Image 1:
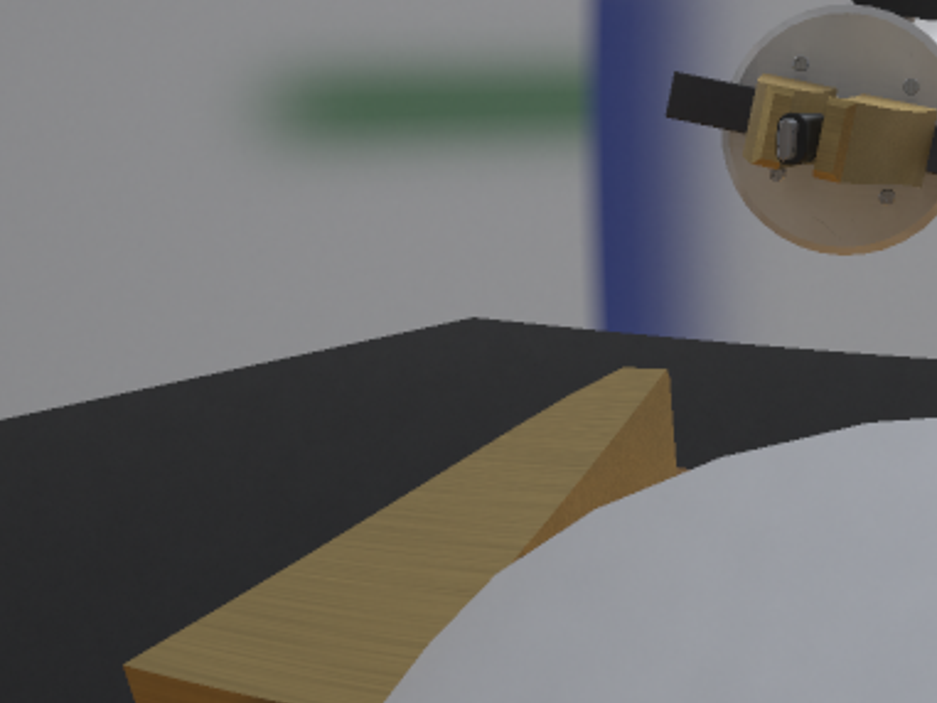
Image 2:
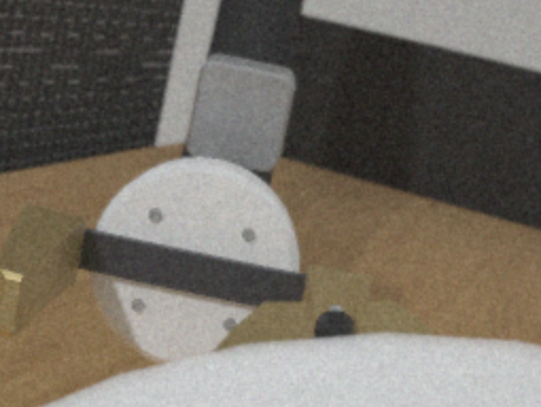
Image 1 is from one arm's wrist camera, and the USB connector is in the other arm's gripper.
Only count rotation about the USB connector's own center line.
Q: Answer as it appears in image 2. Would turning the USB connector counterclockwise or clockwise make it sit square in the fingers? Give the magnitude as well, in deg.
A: Counterclockwise, 8°
